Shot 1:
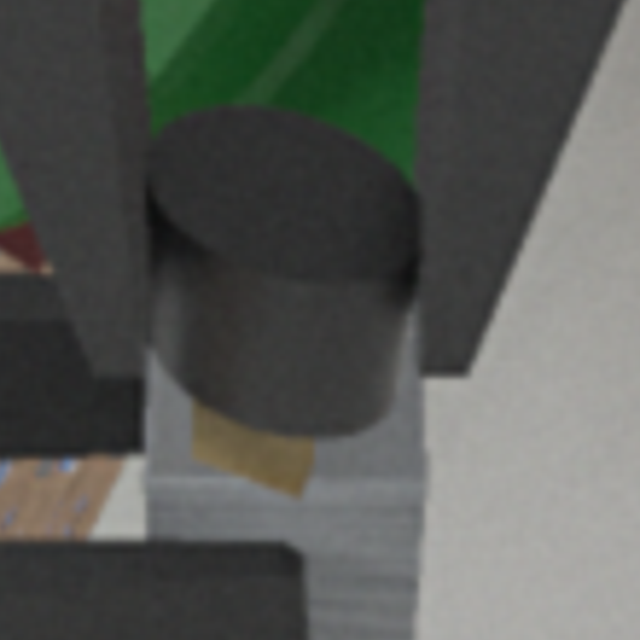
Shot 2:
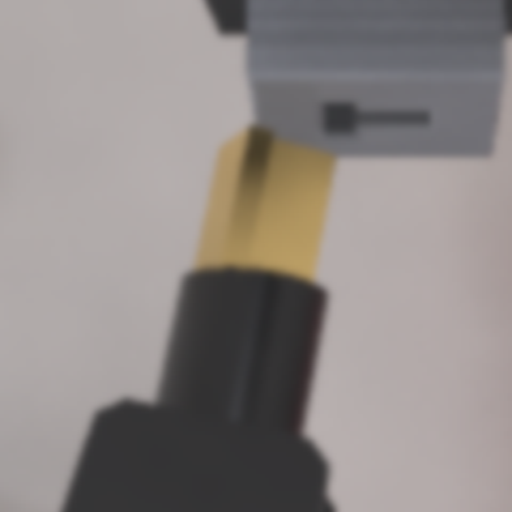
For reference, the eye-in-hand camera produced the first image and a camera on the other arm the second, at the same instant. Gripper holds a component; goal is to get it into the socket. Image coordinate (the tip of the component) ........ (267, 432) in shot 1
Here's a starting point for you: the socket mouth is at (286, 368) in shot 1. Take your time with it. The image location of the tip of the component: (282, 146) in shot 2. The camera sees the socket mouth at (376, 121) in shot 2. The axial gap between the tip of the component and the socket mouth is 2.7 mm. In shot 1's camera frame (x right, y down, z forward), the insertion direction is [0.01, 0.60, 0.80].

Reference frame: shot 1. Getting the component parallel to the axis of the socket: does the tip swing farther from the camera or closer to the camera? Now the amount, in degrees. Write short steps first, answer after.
Tip at (267, 432)
30 mm back along its center line: (282, 229)
If it were straight, that would be at (266, 164)
The difference has a component of 60.5 px closer to the camera
At about 11.88 px/mm, that's 60.5 / 11.88 = 5.1 mm
Its rear end leans asin(5.1 / 30) = 10° that way, so its tip points farther from the camera
So: Closer, 10°
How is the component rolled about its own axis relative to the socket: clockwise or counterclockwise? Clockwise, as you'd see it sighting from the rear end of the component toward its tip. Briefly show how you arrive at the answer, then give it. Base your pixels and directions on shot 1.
Across its tip, its midline runs from (216, 412) to (319, 452)
Matched to the socket, that would run from (212, 431) to (323, 434)
So it's rolled about 22° clockwise
So: Clockwise
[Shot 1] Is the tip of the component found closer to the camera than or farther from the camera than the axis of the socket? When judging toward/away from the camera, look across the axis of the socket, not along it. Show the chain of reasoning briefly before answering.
Shot 1: tip at (267, 432), socket at (286, 368)
Shot 2: tip at (282, 146), socket at (376, 121)
Let g be the gap along the axis, d the offset away from shot 1's camera, and s the offset to the right in shot 1
s ≈ -1.4 mm
In shot 1 it looks -4.7 mm out along the axis: 0.6 g + 0.8 d = -4.7
In shot 2 it looks 2.1 mm out along the axis: 0.94 g + 0.33 s = 2.1
Solving: g = 2.7 mm, d = -7.9 mm
So: Closer
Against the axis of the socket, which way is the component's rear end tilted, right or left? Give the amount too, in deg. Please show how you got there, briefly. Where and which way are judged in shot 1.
Tip at (267, 432)
30 mm back along its center line: (282, 229)
If it were straight, that would be at (266, 164)
The difference has a component of 16.0 px right
At about 15.57 px/mm, that's 16.0 / 15.57 = 1.0 mm
Its rear end leans asin(1.0 / 30) = 2° that way, so its tip points left
So: Right, 2°
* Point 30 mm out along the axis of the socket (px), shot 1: (287, 102)
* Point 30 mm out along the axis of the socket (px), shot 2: (375, 480)
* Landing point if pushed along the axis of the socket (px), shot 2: (282, 116)
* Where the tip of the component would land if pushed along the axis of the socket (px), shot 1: (267, 453)
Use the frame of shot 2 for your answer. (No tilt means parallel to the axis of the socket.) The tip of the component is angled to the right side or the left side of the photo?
It is angled to the right side.
